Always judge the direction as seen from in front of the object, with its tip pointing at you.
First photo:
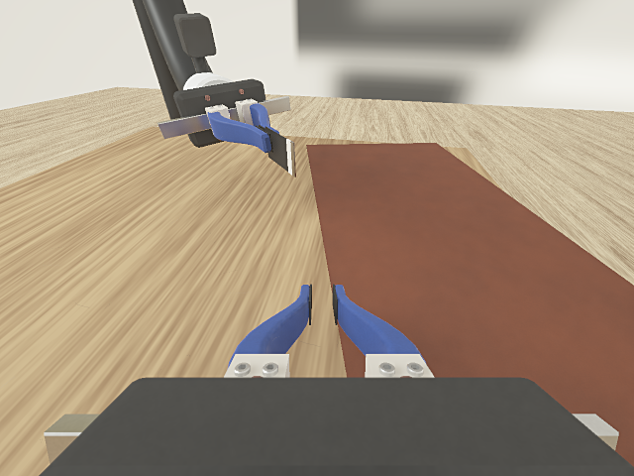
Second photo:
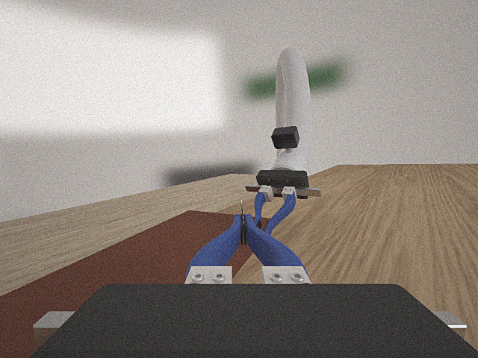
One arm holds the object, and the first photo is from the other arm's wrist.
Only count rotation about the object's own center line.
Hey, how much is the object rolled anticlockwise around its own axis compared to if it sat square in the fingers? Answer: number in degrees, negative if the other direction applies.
-5
